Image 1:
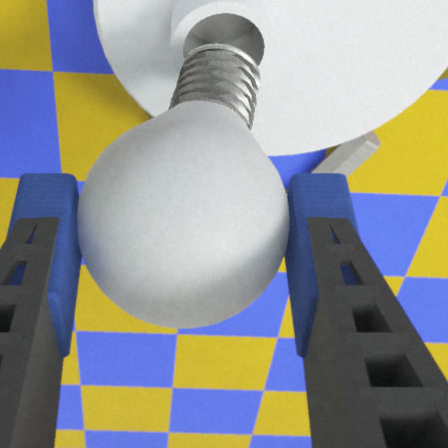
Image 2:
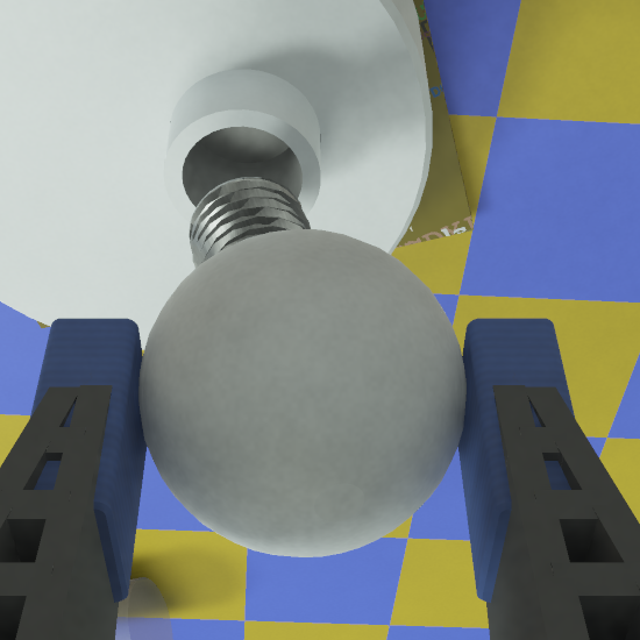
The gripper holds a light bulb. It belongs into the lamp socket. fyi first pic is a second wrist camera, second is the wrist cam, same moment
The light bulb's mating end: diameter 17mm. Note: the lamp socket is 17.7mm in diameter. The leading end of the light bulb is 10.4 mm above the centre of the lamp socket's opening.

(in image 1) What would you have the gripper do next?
Tilt the light bulb's back end 12 deg right and 7 deg closer to the camera, pivoting on its leading end. Move the light bulb 1 mm right and 1 mm farther from the camera. Then guide it straight in.

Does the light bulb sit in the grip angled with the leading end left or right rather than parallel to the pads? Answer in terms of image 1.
Right
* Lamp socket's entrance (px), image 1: (223, 50)
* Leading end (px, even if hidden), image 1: (221, 73)
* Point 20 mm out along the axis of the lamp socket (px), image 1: (227, 106)
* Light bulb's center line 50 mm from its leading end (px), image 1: (169, 275)
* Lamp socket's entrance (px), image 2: (242, 179)
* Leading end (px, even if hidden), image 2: (246, 228)
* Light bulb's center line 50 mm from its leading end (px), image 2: (324, 457)
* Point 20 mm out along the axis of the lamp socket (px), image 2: (236, 266)
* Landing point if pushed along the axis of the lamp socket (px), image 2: (248, 184)
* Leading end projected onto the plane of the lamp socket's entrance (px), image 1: (219, 46)

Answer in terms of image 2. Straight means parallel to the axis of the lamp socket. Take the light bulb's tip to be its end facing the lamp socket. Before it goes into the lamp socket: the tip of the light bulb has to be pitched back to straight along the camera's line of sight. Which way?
Toward the lens

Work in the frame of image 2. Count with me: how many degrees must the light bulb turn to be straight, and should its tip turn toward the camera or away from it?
9 degrees, toward the camera.
